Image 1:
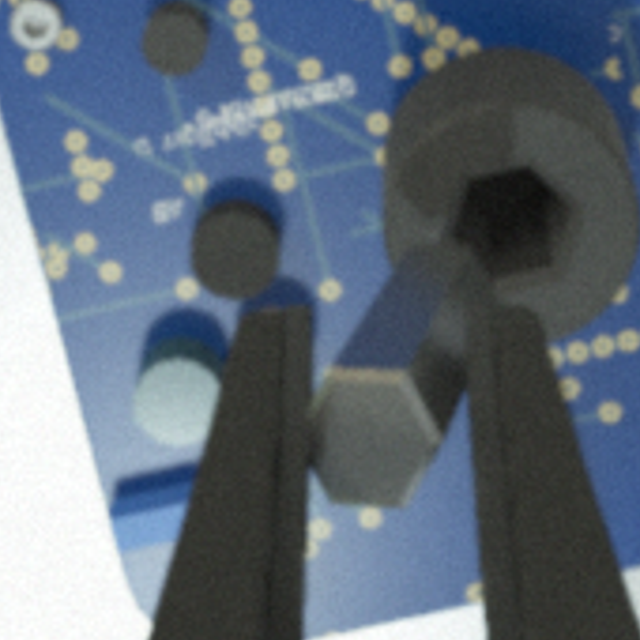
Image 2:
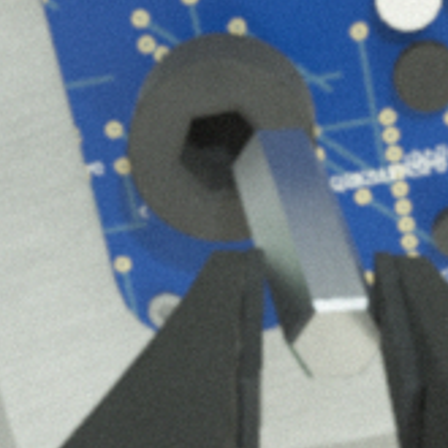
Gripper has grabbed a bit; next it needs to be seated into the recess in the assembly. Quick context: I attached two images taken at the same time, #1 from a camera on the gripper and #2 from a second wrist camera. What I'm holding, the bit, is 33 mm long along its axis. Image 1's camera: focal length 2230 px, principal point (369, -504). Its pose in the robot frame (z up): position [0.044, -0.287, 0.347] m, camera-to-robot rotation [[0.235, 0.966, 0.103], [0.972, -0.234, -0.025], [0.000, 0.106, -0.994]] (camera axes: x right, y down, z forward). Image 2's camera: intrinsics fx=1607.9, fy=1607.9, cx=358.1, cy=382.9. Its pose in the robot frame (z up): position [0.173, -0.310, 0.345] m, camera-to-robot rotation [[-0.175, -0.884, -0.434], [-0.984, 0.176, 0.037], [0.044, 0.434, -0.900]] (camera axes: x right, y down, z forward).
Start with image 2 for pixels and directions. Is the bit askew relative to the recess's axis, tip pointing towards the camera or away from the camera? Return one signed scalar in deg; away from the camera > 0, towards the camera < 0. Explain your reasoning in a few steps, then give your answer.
Tip at (277, 162)
30 mm back along its center line: (333, 326)
If it were straight, that would be at (276, 269)
The difference has a component of 57.9 px away from the camera
At about 10.48 px/mm, that's 57.9 / 10.48 = 5.5 mm
Its rear end leans asin(5.5 / 30) = 11° that way, so its tip points towards the camera
Answer: -11

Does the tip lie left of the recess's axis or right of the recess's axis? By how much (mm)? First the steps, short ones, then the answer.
Tip at (277, 162), recess at (222, 154)
Gap along the axis ≈ 8.3 mm
Pushed straight in, it lands at (277, 139)
Its miss has a component of 54.2 px right
Scale that way ≈ 9.23 px/mm
Offset = 54.2 / 9.23 = 5.9 mm
Answer: 5.9 mm right

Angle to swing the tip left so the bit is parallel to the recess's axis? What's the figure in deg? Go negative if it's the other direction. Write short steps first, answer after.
Tip at (277, 162)
30 mm back along its center line: (333, 326)
If it were straight, that would be at (276, 269)
The difference has a component of 61.0 px right
At about 11.33 px/mm, that's 61.0 / 11.33 = 5.4 mm
Its rear end leans asin(5.4 / 30) = 10° that way, so its tip points left
Answer: -10

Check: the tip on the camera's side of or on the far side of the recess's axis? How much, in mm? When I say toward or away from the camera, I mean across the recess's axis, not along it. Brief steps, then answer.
Image 2: tip at (277, 162), recess at (222, 154)
Image 1: tip at (441, 299), recess at (512, 227)
Let g be the gap along the axis, d the offset away from image 2's camera, and s the offset to the right in image 2
s ≈ 5.9 mm
In image 2 it looks 0.2 mm out along the axis: 0.3 g + 0.95 d - 0.05 s = 0.2
In image 1 it looks 4.4 mm out along the axis: 0.41 g - 0.9 d - 0.15 s = 4.4
Solving: g = 8.3 mm, d = -2.1 mm
Answer: 2.1 mm to the camera's side

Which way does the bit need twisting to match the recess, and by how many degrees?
Counterclockwise, 13°

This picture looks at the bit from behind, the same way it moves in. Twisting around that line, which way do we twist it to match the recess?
Counterclockwise.
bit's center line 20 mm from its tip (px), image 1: (399, 379)
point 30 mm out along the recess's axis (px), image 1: (541, 422)
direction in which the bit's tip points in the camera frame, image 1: [0.18, 0.08, 0.98]
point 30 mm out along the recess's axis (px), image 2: (211, 253)
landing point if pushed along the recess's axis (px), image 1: (438, 251)

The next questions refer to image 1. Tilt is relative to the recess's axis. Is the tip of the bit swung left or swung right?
It's swung right.

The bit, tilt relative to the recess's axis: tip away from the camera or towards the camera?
away

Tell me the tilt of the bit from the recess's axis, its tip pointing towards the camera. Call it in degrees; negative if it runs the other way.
-12

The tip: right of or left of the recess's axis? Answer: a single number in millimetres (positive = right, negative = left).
-6.1

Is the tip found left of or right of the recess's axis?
left
